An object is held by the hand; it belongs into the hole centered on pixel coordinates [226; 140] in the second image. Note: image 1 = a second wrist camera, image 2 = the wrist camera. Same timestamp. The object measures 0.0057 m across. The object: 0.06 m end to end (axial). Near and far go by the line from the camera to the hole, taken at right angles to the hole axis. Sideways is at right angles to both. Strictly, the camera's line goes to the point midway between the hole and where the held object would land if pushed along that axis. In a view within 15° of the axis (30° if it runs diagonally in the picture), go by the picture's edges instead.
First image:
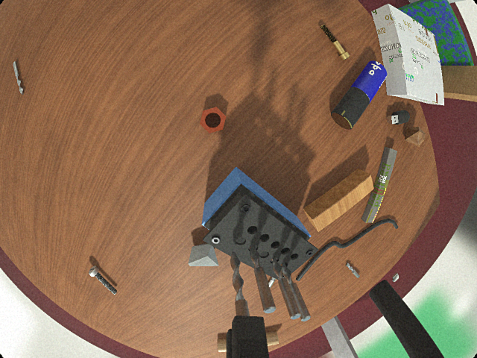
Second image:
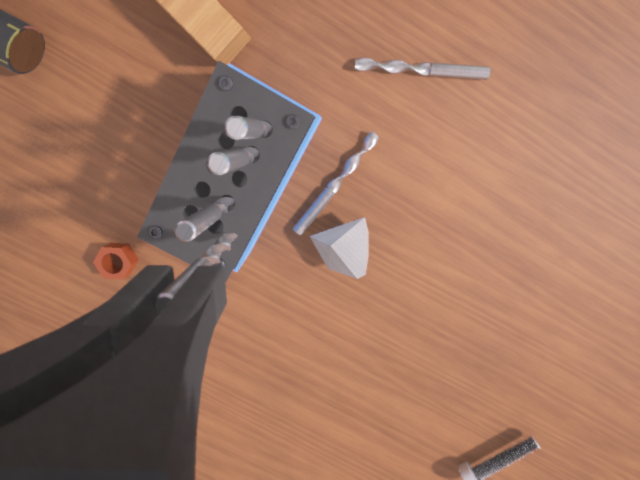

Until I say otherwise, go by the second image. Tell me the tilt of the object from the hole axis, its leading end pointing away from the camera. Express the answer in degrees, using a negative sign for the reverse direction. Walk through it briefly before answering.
Leading end at (230, 237)
20 mm back along its center line: (215, 253)
If it were straight, that would be at (215, 253)
The difference has a component of 0.0 px nearer to the camera
At about 3.07 px/mm, that's 0.0 / 3.07 = 0.0 mm
Its rear end leans asin(0.0 / 20) = 0° that way
=> 0

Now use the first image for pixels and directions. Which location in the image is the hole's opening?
(285, 251)

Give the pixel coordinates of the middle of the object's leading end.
(234, 254)

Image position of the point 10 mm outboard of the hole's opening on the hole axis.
(290, 261)

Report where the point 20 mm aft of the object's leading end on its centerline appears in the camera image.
(237, 281)

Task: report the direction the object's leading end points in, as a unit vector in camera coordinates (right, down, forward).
[-0.10, -0.33, 0.94]

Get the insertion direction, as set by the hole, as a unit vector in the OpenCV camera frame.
[-0.10, -0.33, 0.94]

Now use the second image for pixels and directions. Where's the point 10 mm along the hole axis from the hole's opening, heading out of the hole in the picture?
(218, 141)

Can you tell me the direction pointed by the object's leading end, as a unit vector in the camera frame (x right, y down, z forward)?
[0.01, -0.23, 0.97]

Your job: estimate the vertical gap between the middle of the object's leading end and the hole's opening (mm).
5.2

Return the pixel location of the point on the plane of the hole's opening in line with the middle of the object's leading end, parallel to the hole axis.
(233, 234)

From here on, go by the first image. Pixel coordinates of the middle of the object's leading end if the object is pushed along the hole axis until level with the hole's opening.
(233, 249)

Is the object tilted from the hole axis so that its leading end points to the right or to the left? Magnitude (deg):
0 degrees
